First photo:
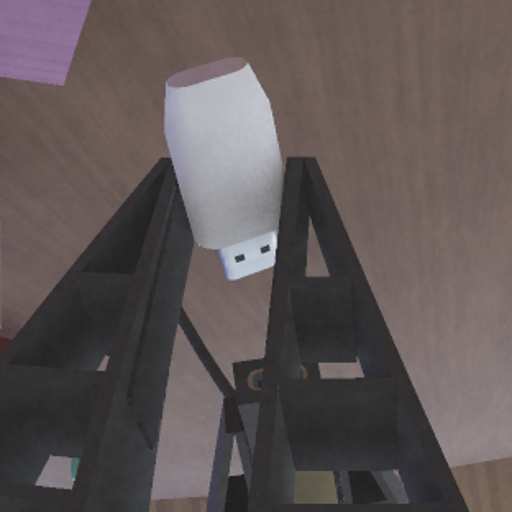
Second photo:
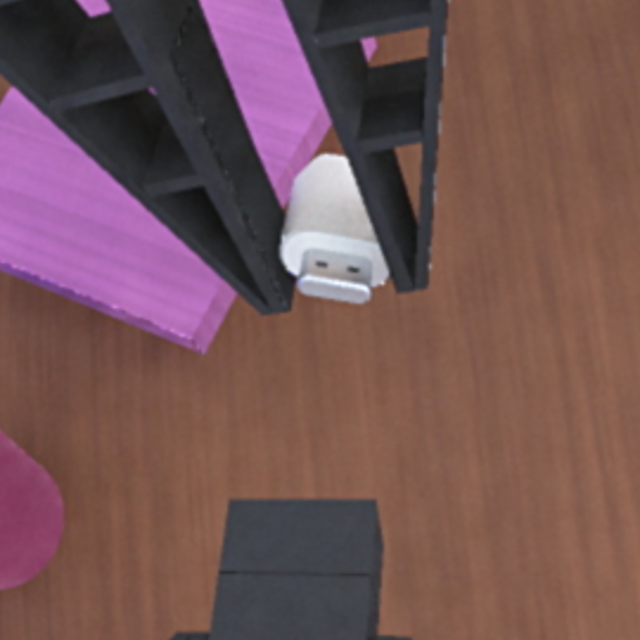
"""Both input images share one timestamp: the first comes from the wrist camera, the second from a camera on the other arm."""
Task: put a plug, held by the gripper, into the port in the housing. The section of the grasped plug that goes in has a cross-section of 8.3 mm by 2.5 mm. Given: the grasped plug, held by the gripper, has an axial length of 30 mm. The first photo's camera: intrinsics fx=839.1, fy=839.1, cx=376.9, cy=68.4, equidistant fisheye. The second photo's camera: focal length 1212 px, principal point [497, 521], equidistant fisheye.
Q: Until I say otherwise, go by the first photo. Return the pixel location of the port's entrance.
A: [277, 377]
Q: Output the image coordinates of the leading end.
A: [254, 268]
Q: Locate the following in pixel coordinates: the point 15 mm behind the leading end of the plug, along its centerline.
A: [231, 176]
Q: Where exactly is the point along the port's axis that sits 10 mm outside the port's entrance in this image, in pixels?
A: [270, 345]
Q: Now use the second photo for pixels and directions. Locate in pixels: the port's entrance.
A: [308, 522]
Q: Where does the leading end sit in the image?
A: [333, 291]
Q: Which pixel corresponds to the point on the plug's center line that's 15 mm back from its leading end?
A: [341, 227]
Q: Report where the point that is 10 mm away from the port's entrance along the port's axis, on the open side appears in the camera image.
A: [317, 439]
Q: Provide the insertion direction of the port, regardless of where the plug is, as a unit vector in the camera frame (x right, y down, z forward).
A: [-0.01, 0.85, -0.53]
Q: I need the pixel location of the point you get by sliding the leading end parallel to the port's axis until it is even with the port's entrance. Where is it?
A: [306, 521]
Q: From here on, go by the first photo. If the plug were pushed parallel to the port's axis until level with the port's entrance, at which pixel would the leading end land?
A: [276, 378]
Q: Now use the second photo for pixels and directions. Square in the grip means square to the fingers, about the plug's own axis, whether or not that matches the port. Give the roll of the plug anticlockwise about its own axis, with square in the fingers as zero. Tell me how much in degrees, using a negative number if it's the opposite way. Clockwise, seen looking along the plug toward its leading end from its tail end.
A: +26
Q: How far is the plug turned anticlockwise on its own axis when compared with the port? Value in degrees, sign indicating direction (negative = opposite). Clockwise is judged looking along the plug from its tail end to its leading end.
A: +15
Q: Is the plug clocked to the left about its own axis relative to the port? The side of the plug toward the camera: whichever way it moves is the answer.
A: No
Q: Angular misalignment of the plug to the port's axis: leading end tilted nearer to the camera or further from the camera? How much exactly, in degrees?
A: 16 degrees nearer
